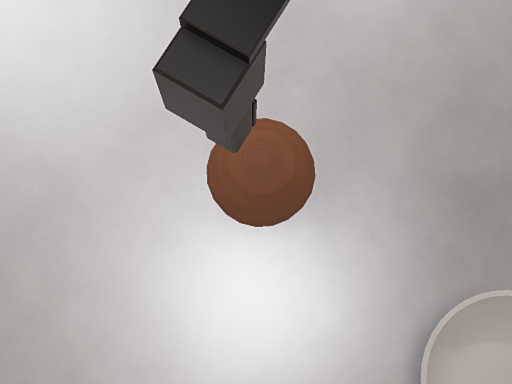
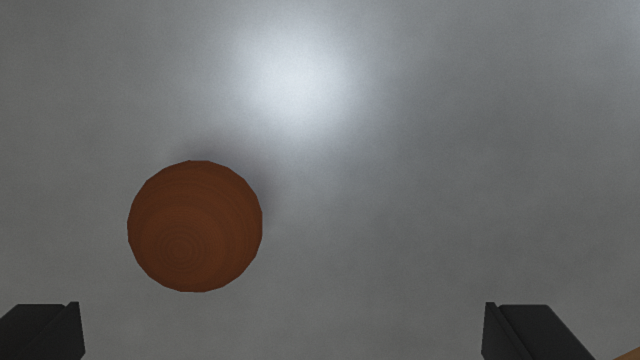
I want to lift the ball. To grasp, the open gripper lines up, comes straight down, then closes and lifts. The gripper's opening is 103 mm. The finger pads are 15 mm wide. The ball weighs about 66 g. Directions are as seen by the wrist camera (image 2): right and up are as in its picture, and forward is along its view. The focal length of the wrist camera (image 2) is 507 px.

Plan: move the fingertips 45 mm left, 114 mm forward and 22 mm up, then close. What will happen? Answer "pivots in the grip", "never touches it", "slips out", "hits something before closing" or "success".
success
